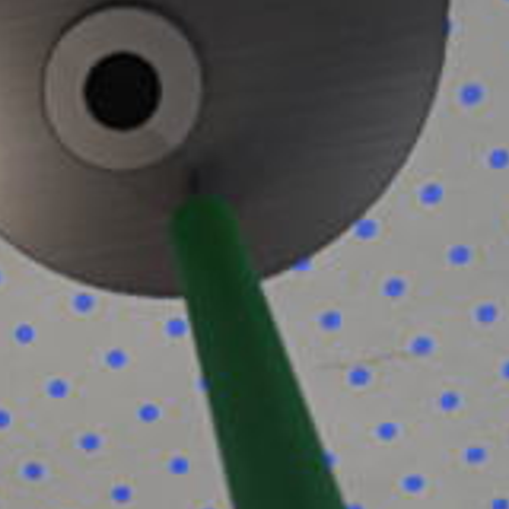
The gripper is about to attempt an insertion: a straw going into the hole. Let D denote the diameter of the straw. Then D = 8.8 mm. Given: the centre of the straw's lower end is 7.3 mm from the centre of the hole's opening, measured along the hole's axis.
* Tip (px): [202, 228]
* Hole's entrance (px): [122, 91]
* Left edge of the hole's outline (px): [82, 91]
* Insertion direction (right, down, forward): [0.04, -0.46, 0.89]
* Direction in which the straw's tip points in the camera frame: [0.01, -0.46, 0.89]
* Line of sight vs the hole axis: 11 degrees
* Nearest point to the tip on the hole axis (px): [123, 103]
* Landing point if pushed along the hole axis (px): [199, 213]
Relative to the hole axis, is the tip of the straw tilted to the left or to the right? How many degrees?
Left, 1 degree
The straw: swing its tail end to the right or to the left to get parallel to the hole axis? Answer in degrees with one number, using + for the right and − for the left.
-1
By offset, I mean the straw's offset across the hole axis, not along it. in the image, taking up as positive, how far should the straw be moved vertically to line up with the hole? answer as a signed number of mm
+16 mm
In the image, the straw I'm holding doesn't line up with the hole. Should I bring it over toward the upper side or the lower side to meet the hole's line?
upper
